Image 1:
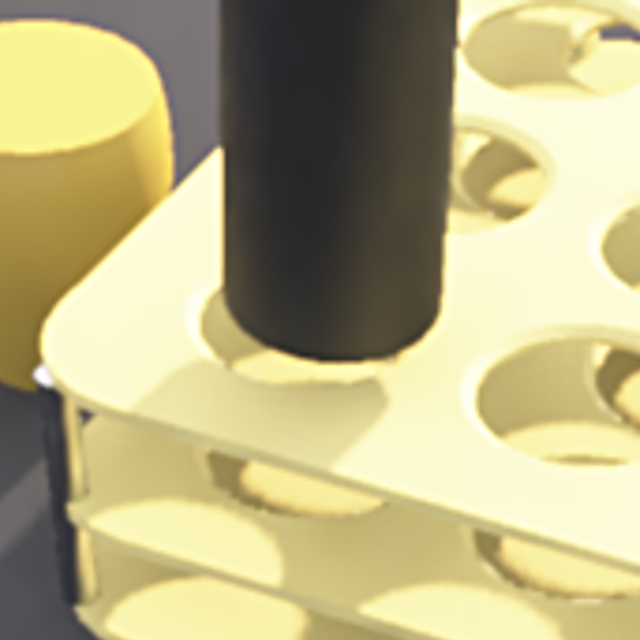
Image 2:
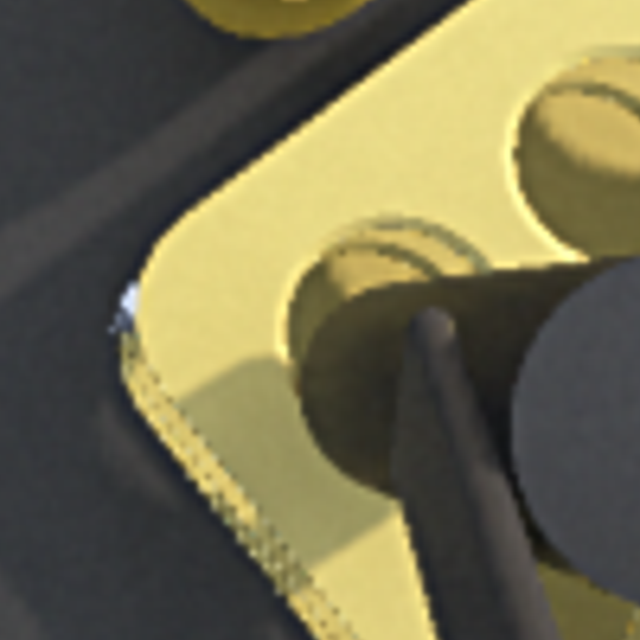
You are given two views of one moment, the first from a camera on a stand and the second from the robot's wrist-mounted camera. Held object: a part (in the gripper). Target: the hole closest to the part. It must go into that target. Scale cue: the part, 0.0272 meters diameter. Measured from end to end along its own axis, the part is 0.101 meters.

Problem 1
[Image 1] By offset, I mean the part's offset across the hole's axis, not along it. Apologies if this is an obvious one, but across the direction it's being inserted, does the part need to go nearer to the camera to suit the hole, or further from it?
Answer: further
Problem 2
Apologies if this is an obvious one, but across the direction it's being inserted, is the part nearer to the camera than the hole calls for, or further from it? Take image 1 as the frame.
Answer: nearer
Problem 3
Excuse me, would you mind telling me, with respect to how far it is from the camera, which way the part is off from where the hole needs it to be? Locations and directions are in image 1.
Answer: Too near the camera
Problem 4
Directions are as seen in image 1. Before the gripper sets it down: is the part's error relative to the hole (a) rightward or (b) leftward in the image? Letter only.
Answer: a
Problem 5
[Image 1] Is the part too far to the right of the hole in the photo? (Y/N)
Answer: Y
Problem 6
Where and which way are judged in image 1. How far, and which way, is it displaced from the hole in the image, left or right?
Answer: 3.1 mm right
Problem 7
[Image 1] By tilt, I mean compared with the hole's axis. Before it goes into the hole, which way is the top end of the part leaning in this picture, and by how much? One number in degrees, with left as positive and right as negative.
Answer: -3°
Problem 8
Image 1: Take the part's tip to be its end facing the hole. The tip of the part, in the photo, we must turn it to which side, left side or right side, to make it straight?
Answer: right
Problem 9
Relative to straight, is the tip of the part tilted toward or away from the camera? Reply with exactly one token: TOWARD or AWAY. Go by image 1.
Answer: AWAY
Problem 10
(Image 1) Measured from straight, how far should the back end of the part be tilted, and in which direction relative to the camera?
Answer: 6°, away from the camera
